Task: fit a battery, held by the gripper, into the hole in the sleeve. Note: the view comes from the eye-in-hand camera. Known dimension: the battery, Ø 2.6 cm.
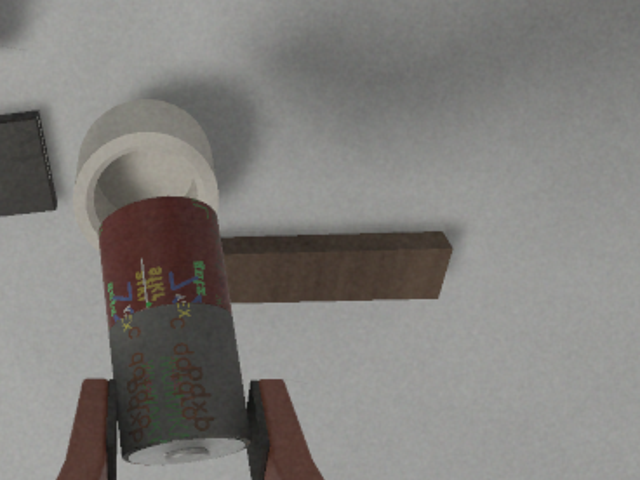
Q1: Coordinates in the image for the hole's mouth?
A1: (145, 203)

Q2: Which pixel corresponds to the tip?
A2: (157, 227)

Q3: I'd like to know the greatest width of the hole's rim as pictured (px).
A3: 105

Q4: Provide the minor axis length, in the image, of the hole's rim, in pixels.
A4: 96

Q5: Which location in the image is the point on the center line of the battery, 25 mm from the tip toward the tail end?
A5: (171, 335)

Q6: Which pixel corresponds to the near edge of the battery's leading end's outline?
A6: (160, 195)

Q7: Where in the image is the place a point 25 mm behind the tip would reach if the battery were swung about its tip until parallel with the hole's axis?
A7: (160, 291)

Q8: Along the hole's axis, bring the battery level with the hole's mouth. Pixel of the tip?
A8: (154, 153)

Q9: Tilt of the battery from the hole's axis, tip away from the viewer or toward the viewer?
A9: toward

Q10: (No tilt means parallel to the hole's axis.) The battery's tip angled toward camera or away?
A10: toward

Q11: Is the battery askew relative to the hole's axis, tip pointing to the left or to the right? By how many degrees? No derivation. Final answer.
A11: 5 degrees left

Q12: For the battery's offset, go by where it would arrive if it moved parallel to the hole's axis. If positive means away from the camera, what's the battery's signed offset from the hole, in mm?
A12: -13.7 mm
